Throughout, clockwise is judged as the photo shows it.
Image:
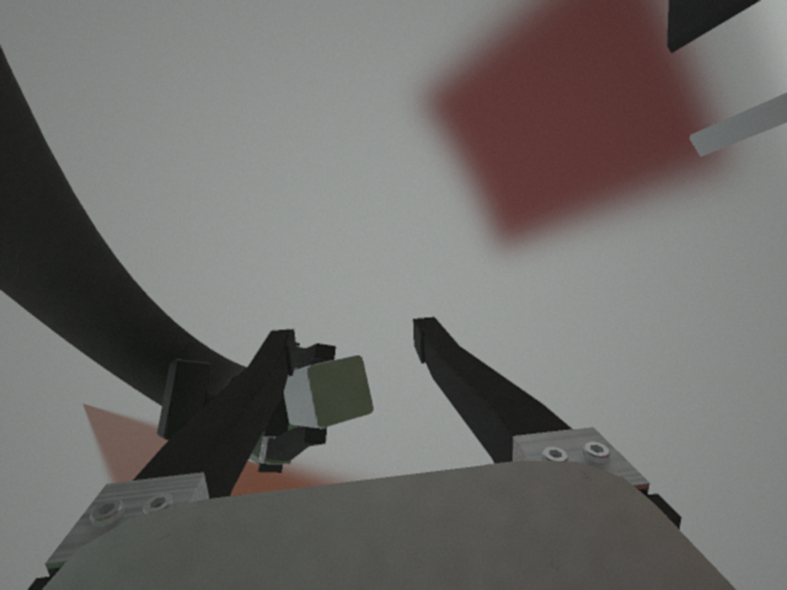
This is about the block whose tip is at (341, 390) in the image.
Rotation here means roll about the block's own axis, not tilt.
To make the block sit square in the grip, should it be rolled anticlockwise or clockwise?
clockwise
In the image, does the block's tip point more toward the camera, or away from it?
toward
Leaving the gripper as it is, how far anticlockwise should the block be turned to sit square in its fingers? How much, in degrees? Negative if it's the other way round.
-20
